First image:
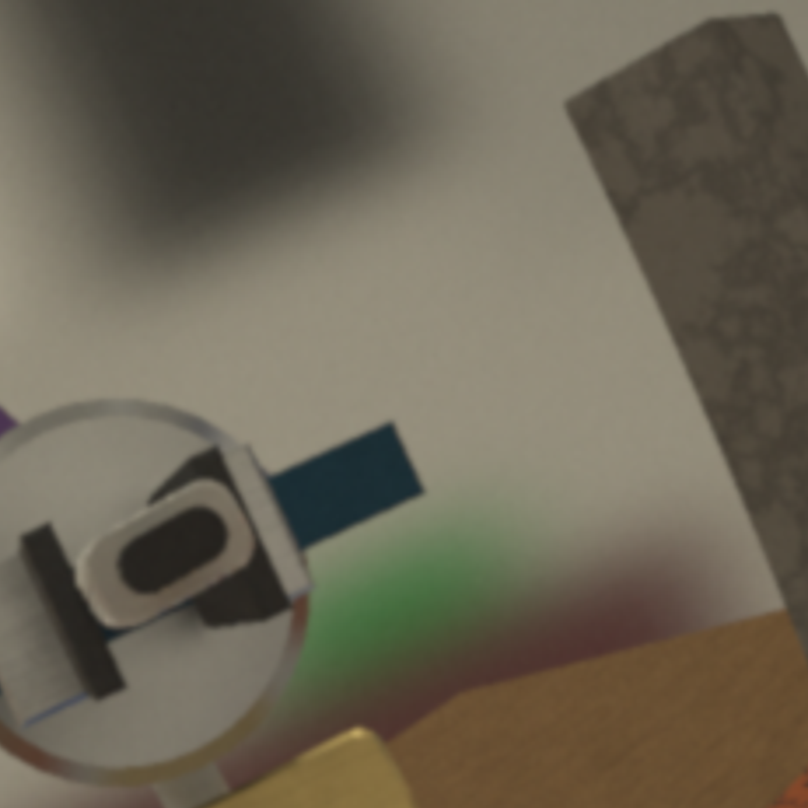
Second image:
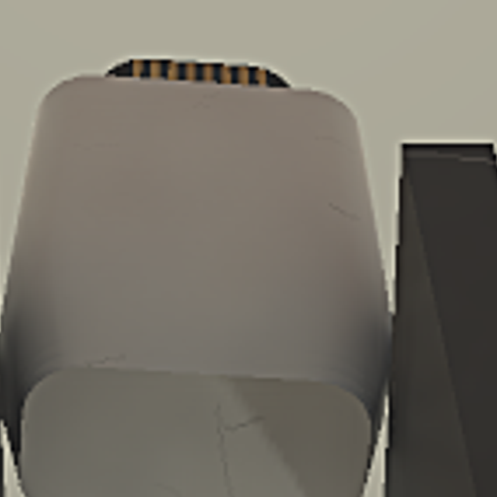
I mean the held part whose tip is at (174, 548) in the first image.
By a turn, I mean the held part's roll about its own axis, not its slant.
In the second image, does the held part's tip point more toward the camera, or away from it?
away

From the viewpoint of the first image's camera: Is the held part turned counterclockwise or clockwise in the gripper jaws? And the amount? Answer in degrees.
counterclockwise, 4°

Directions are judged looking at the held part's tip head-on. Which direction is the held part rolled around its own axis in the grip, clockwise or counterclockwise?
counterclockwise

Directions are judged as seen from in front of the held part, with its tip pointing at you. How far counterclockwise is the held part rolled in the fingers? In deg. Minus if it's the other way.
4

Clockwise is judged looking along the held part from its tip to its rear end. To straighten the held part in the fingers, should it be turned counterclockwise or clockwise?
clockwise
